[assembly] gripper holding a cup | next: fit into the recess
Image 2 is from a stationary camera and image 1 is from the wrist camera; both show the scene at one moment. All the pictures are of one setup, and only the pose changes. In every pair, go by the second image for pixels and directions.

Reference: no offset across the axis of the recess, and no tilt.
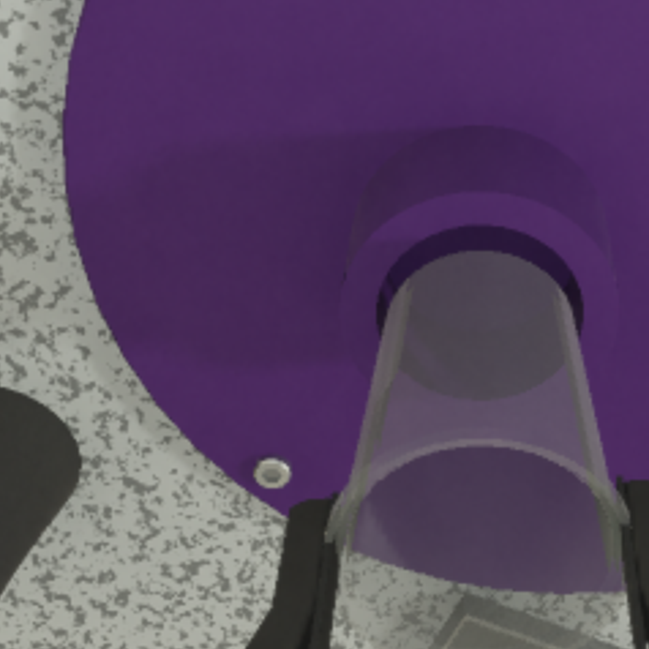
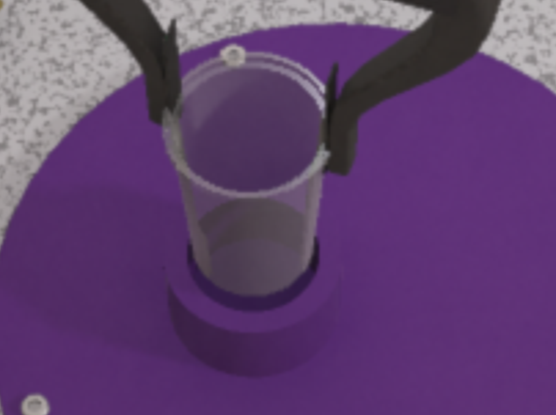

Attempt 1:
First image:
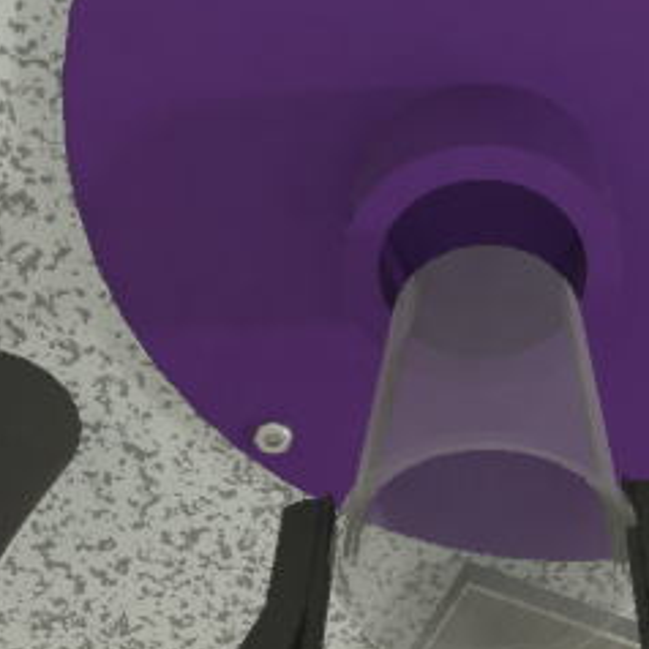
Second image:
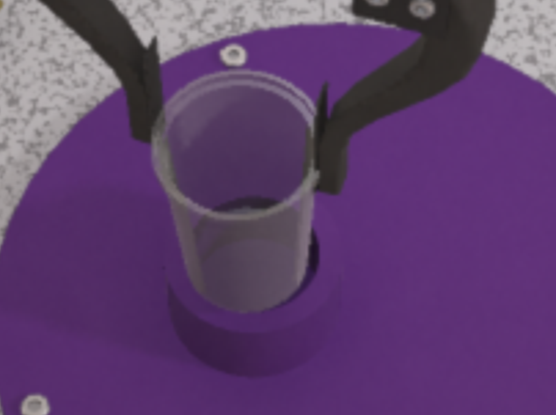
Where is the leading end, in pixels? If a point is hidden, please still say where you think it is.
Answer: (246, 258)

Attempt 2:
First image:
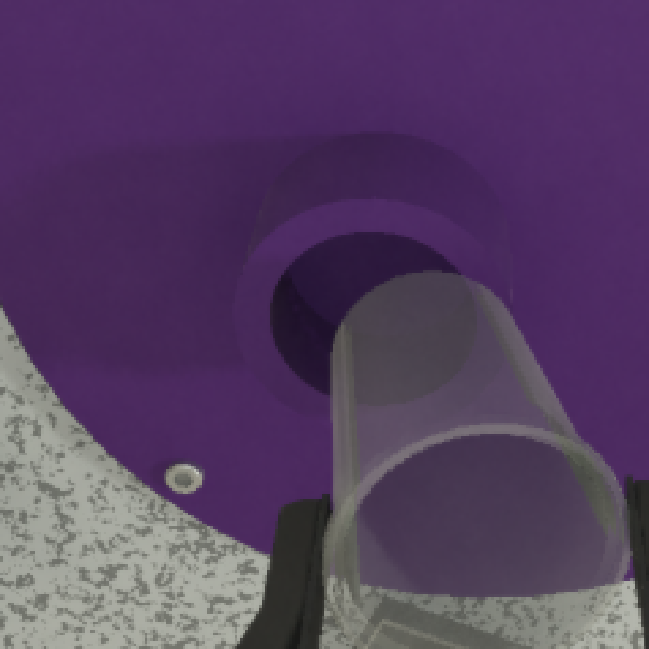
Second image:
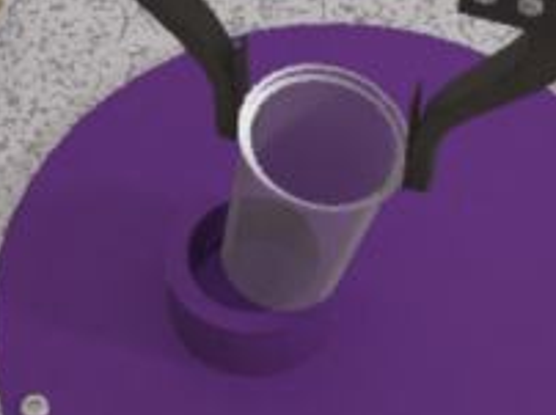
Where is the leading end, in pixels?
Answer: (281, 258)

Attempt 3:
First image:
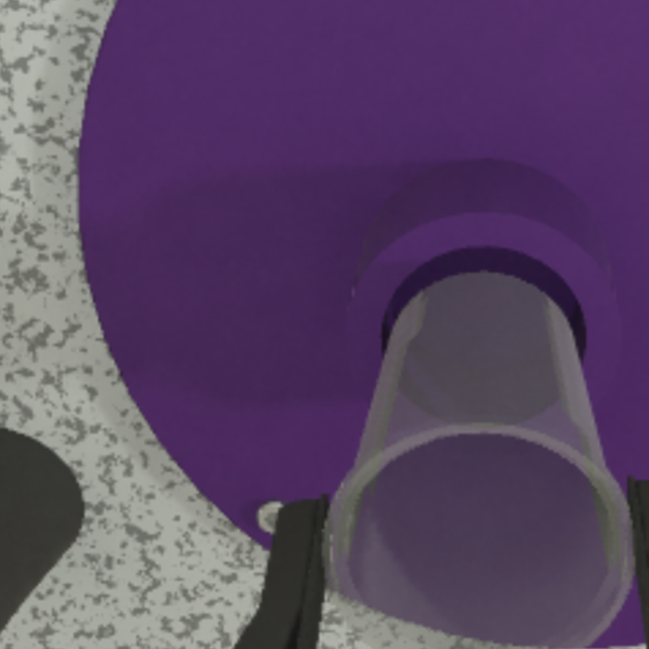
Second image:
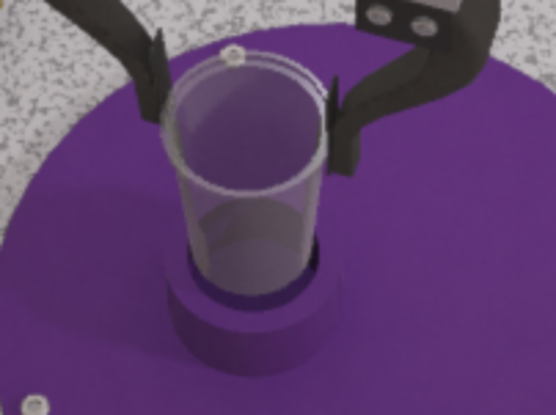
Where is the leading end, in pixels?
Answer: (251, 242)
